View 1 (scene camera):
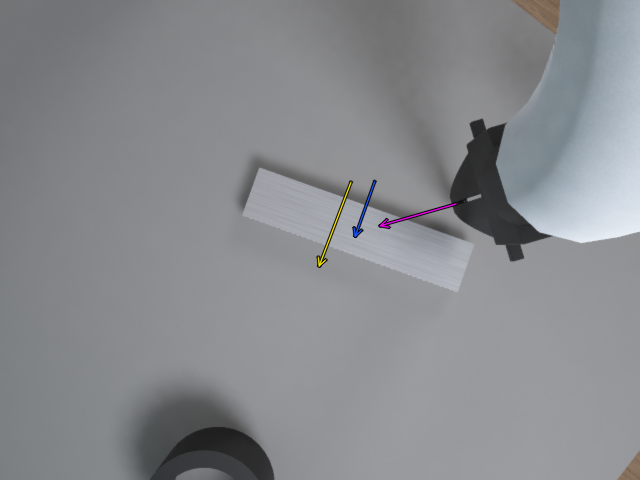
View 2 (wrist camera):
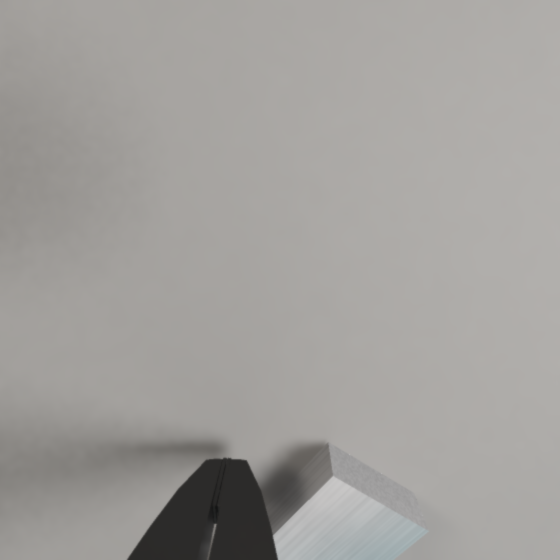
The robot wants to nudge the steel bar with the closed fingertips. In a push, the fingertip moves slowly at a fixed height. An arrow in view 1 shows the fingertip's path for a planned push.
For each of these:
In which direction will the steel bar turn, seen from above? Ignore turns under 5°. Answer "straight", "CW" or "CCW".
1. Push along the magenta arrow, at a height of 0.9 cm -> CW
